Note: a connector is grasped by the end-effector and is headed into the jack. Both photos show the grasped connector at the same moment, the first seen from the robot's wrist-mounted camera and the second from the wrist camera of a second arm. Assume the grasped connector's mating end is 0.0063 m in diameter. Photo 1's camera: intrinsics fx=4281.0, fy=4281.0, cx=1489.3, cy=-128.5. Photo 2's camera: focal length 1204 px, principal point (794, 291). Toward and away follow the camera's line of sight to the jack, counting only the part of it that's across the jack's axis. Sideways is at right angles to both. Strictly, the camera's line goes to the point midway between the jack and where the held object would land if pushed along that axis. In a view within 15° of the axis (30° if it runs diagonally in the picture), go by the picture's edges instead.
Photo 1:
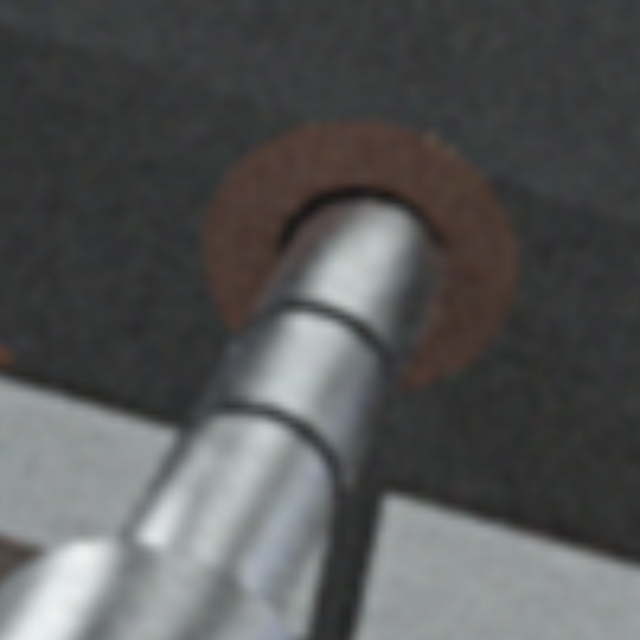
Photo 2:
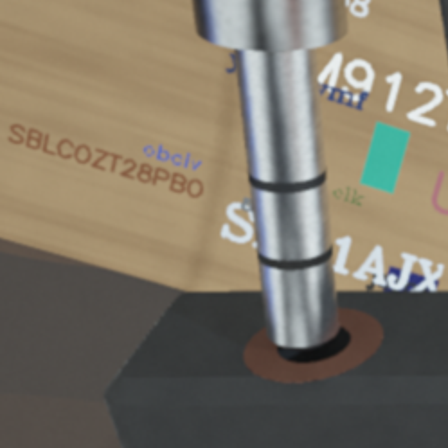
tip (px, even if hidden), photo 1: (375, 259)
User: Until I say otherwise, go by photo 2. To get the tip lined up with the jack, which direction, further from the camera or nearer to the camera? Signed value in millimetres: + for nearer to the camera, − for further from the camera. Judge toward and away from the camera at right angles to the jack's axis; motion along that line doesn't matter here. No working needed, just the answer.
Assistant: -0.6
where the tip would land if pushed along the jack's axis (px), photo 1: (379, 245)
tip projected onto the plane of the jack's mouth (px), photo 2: (306, 348)
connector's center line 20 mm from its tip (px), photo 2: (284, 141)
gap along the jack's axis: 1.2 mm
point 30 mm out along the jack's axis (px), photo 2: (244, 42)
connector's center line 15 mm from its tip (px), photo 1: (267, 454)
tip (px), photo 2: (303, 338)
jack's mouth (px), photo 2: (314, 343)
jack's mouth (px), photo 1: (361, 259)
